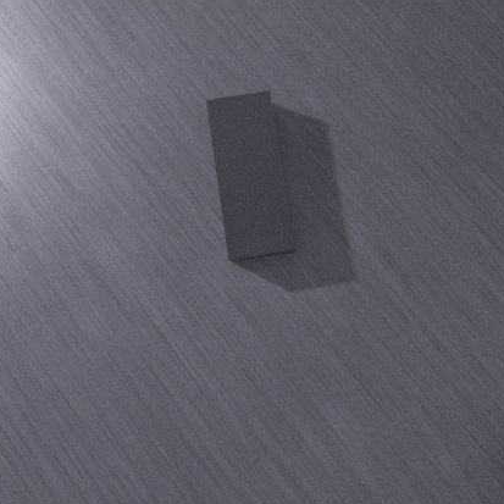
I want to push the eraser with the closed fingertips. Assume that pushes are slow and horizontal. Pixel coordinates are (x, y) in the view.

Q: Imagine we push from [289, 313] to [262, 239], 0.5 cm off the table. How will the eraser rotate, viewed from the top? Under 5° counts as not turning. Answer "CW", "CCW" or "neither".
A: neither
